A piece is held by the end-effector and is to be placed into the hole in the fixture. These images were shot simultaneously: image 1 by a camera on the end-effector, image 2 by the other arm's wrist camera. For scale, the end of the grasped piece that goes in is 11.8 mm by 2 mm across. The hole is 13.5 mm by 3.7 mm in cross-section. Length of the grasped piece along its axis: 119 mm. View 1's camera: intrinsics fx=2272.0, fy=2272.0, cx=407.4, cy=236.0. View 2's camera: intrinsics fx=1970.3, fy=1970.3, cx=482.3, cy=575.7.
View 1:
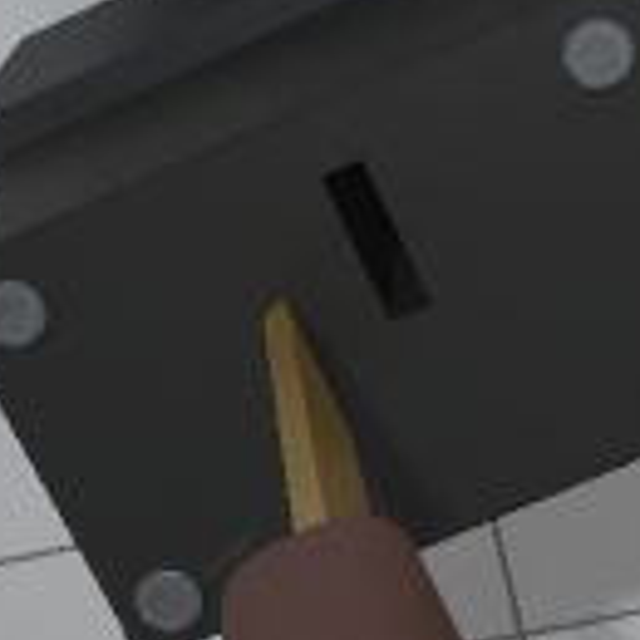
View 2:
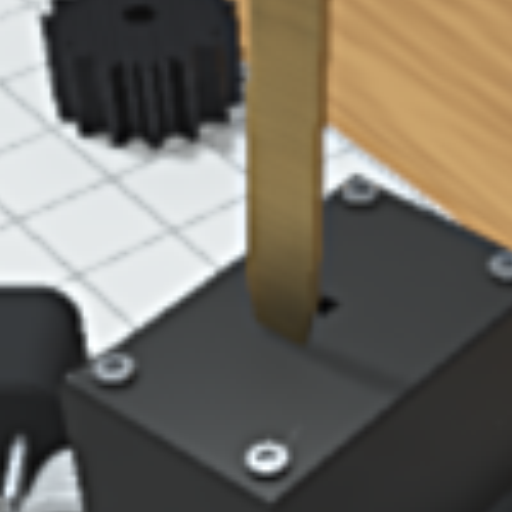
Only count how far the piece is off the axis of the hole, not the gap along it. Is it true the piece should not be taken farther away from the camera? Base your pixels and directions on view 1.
Yes
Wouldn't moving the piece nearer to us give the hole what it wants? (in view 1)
Yes
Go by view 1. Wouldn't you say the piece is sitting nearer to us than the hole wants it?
No
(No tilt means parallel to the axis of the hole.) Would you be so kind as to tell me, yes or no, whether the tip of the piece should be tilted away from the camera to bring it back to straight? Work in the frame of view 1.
No
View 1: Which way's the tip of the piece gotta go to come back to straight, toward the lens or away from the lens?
Toward
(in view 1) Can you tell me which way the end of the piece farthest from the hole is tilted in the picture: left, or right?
Right
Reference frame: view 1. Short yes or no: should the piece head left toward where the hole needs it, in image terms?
No
